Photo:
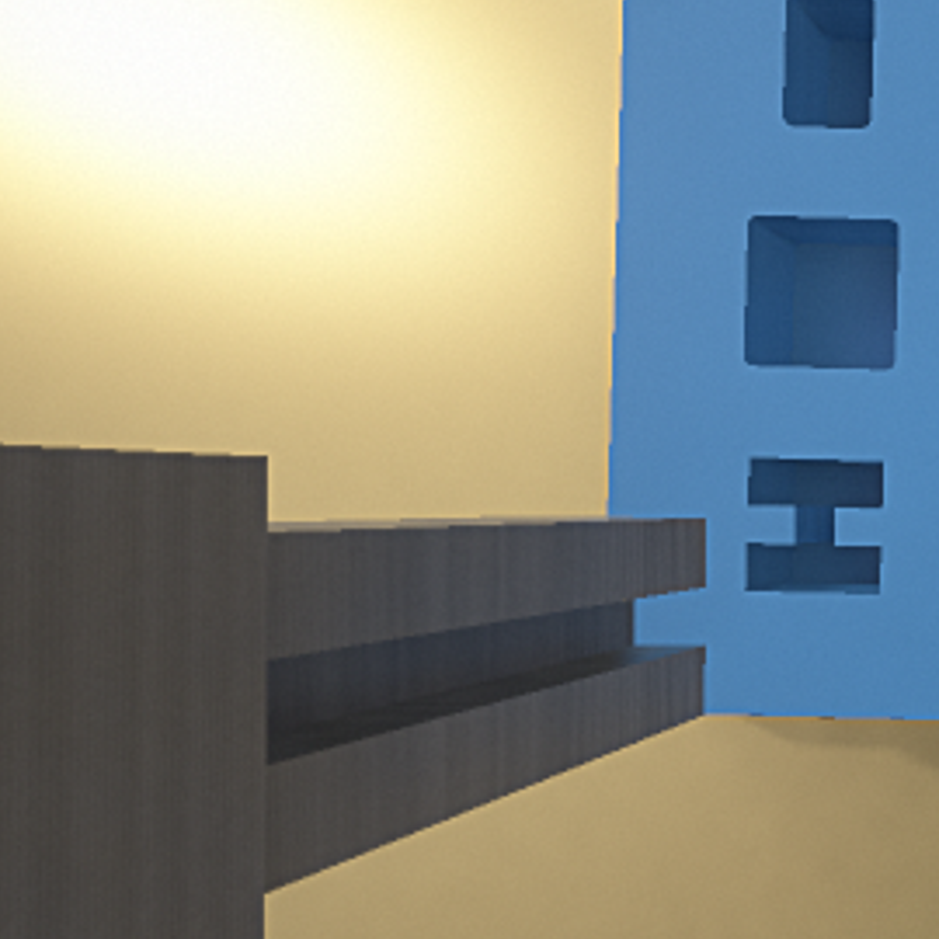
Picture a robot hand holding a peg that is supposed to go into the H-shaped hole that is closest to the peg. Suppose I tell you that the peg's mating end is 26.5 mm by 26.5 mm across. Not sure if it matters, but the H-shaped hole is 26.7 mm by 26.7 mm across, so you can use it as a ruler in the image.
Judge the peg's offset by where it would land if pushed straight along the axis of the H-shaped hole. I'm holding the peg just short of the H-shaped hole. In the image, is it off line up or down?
down

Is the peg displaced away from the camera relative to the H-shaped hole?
Yes
